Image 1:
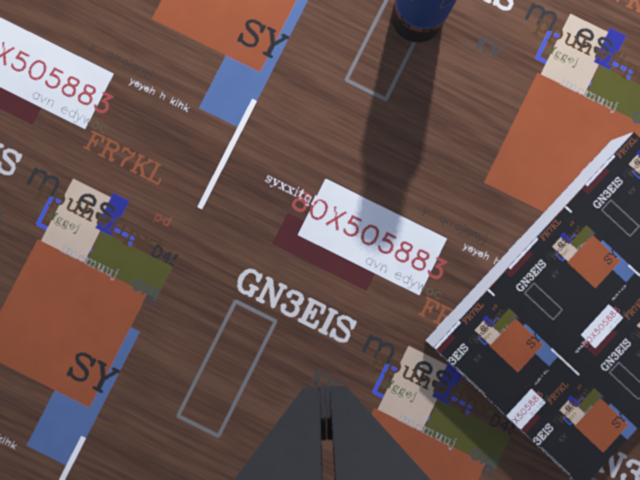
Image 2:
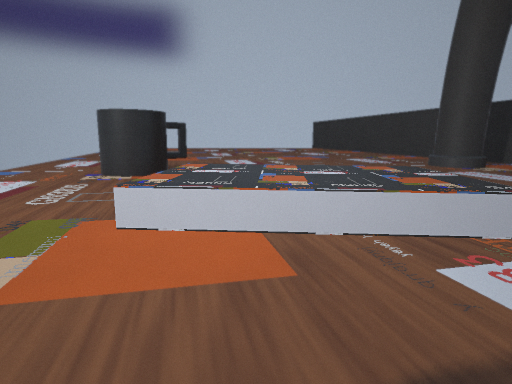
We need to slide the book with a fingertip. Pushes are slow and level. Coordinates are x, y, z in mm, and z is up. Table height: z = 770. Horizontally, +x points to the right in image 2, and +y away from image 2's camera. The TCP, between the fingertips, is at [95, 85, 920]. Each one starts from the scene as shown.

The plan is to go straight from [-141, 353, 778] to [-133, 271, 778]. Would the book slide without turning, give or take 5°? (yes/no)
no

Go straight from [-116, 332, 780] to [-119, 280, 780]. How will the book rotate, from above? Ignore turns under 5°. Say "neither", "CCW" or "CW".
CCW

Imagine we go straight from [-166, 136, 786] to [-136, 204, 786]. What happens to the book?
It slides, and turns clockwise by about 15° (seen from above).

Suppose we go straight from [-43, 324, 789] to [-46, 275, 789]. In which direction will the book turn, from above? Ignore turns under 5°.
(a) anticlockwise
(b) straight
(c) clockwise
b

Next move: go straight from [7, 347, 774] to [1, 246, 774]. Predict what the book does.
It slides, and turns clockwise by about 20° (seen from above).

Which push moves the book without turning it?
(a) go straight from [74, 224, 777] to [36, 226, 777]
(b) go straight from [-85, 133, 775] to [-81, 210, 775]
(a)

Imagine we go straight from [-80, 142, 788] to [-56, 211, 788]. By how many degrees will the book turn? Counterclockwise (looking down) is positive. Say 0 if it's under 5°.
0

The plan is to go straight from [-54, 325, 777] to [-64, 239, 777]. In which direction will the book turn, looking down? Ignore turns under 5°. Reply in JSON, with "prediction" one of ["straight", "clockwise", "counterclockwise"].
{"prediction": "counterclockwise"}

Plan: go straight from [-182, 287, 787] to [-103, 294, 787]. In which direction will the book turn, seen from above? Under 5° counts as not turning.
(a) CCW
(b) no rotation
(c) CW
c
